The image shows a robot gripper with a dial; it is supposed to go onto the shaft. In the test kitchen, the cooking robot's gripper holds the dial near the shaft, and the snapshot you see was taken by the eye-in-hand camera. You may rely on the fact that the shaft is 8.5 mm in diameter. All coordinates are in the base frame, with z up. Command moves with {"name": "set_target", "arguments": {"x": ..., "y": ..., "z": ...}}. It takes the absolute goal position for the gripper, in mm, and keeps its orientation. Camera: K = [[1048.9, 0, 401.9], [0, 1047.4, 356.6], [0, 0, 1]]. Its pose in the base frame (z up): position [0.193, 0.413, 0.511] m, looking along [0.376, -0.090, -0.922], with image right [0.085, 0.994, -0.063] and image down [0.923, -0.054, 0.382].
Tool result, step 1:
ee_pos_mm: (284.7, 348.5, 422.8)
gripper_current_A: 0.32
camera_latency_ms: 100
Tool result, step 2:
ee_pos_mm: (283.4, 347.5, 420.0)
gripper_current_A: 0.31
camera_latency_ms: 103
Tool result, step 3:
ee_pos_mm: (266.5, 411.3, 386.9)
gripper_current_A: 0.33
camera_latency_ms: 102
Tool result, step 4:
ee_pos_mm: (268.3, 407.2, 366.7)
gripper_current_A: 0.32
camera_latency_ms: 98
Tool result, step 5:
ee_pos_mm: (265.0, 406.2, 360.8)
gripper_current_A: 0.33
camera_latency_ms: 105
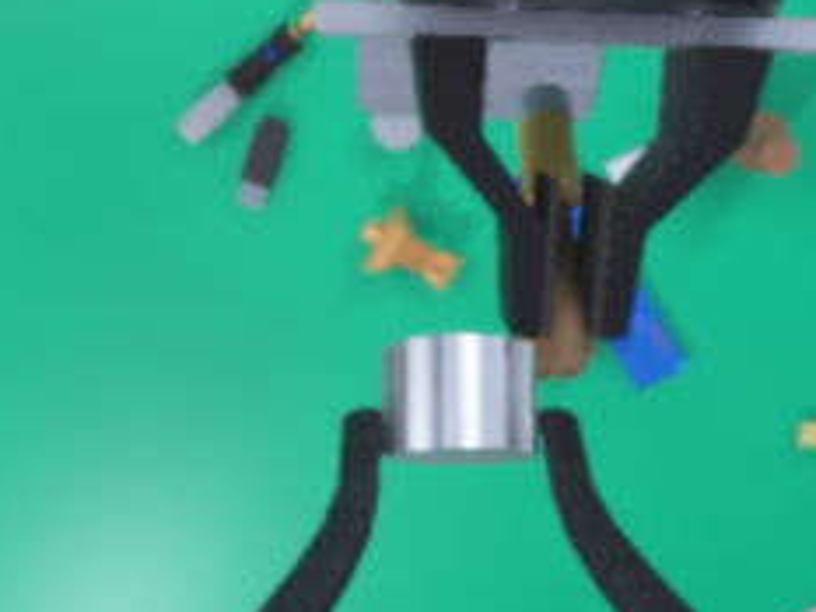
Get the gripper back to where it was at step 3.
{"name": "set_target", "arguments": {"x": 266.5, "y": 411.3, "z": 386.9}}
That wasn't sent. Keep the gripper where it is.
{"name": "set_target", "arguments": {"x": 265.0, "y": 406.2, "z": 360.8}}
